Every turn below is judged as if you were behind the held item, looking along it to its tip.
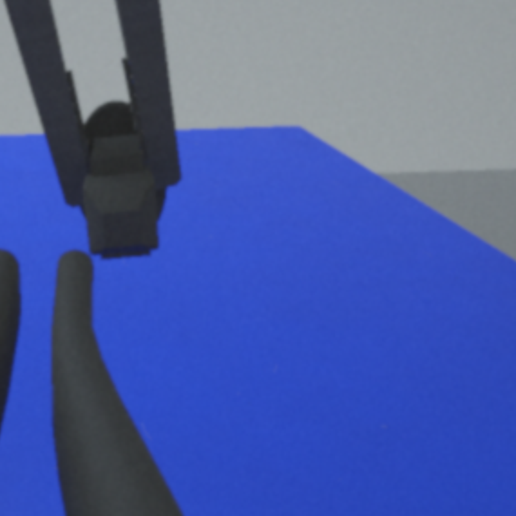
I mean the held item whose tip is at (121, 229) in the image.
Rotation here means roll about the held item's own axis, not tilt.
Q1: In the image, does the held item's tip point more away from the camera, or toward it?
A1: toward
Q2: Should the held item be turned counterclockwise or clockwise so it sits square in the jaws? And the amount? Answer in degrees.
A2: clockwise, 7°
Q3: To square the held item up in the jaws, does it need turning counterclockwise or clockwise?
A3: clockwise
